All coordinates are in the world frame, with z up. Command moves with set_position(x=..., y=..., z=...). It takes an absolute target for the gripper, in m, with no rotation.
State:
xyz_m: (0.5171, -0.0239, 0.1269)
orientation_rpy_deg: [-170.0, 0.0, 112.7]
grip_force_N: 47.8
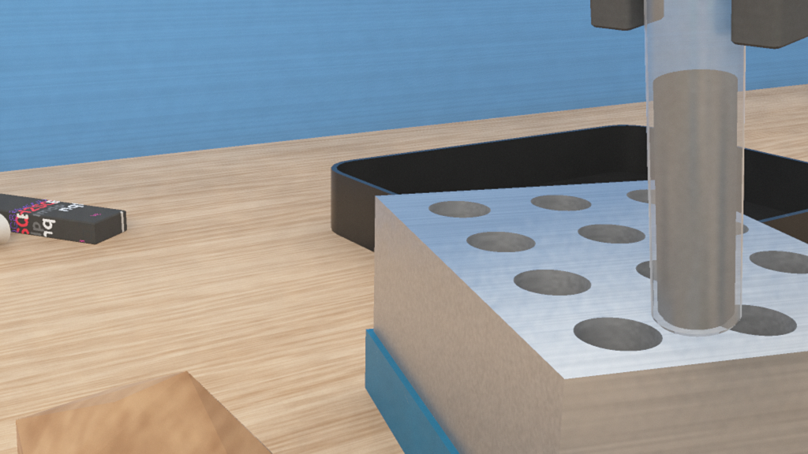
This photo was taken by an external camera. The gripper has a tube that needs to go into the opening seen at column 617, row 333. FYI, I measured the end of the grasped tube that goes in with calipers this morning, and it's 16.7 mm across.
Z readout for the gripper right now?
0.1269 m

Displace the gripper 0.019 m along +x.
set_position(x=0.5361, y=-0.0239, z=0.1269)
